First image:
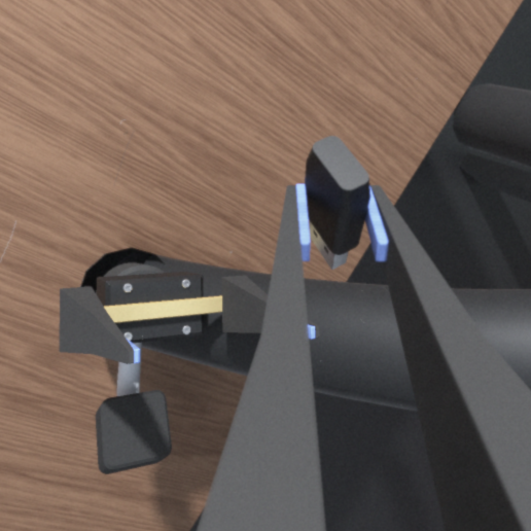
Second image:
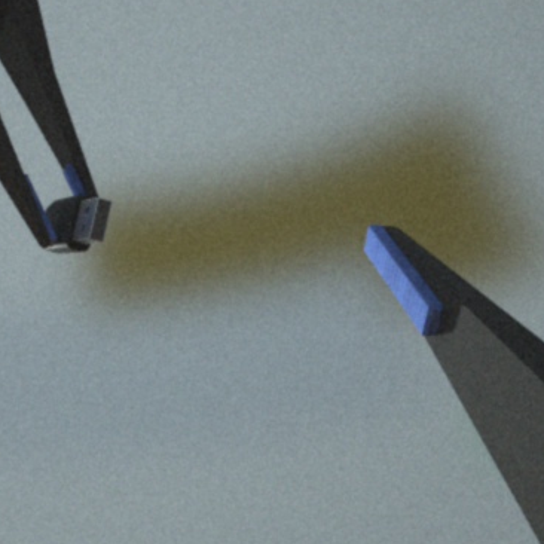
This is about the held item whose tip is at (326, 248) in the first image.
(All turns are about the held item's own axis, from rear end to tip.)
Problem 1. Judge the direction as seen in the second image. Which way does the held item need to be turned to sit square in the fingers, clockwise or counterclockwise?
counterclockwise
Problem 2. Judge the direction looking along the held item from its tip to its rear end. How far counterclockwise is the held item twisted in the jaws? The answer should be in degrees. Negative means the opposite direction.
-29
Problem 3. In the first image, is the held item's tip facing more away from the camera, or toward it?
away
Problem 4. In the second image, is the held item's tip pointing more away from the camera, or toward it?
toward
